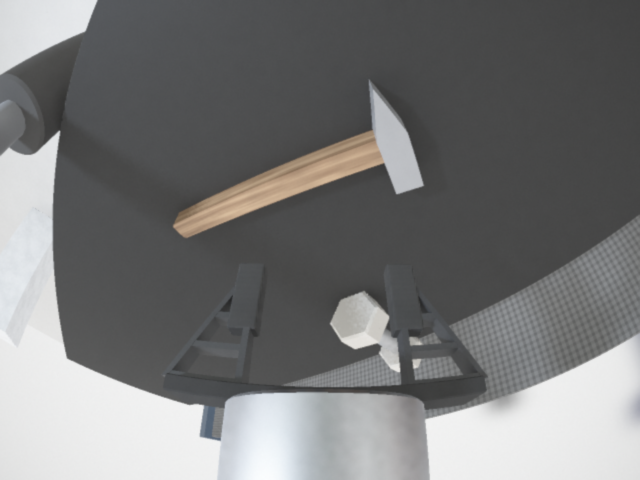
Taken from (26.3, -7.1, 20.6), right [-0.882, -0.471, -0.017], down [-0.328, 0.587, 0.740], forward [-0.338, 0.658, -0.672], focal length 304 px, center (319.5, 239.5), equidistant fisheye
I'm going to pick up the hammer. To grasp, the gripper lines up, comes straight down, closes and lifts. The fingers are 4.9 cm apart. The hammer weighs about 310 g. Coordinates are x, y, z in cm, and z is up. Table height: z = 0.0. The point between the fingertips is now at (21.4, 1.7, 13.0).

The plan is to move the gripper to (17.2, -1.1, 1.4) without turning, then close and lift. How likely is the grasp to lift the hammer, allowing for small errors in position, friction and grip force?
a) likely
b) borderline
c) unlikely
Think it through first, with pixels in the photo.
Open fingertips: (363, 129) and (430, 132)
Their height above the table: 1.4 cm
Way in: clear.
The fingers overlap it by 0.9 cm from their tips.
Width at the pads: 2.3 cm
Once gripped, the pads press on it about 10° from head-on.
Weight: about 310 g
Center of mass: (376, 151), 2.2 cm horizontally from the middle of where it's gripped
The pads can hold that.
Answer: a

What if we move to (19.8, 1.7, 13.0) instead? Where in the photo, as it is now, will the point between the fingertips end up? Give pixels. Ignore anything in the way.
(358, 280)

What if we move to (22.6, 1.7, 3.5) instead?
(309, 140)
